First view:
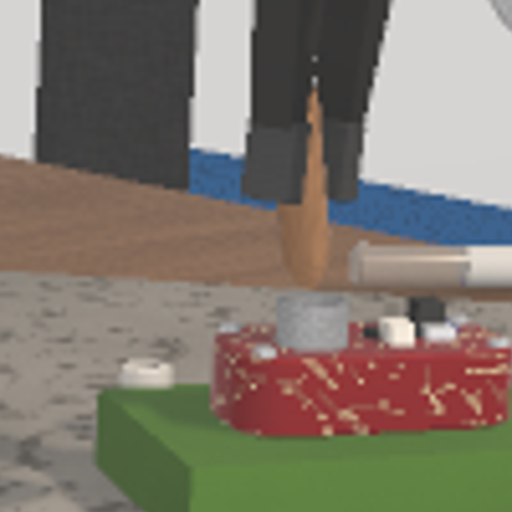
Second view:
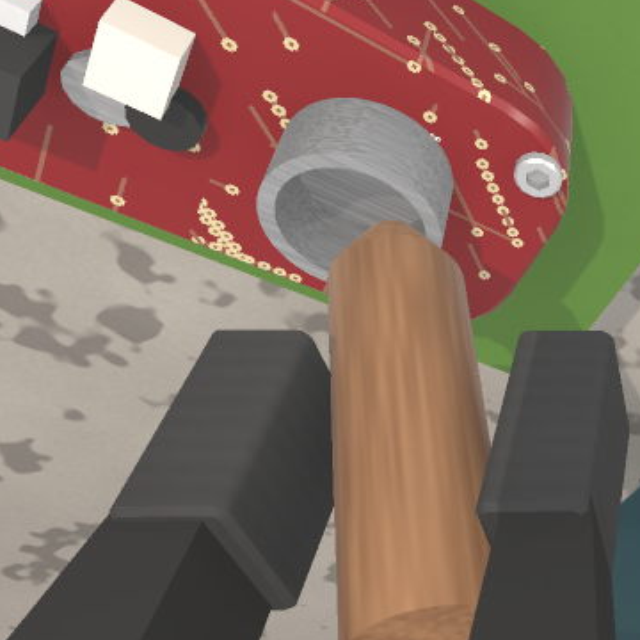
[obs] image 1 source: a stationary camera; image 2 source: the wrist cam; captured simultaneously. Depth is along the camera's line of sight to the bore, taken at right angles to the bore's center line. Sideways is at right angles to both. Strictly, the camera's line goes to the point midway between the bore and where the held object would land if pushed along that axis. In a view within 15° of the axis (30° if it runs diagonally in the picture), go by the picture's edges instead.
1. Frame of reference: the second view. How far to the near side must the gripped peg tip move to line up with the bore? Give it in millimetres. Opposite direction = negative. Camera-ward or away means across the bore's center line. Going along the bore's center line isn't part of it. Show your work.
The second view: tip at [393, 238], bore at [352, 227]
The first view: tip at [308, 285], bore at [313, 299]
Let g be the gap along the axis, d the offset away from the second view's camera, and s the offset to the right in the second view
s ≈ 3.8 mm
In the second view it looks -0.2 mm out along the axis: 0.64 g + 0.77 d - 0.02 s = -0.2
In the first view it looks 3.1 mm out along the axis: 0.98 g + 0.17 d - 0.1 s = 3.1
Solving: g = 4.2 mm, d = -3.6 mm
Final answer: -3.6
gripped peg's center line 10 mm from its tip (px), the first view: [304, 245]
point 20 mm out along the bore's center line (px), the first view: [318, 215]
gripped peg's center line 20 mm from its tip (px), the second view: [407, 381]
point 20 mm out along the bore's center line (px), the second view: [311, 362]
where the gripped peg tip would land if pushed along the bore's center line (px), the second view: [399, 213]
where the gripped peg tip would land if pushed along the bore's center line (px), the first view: [307, 303]
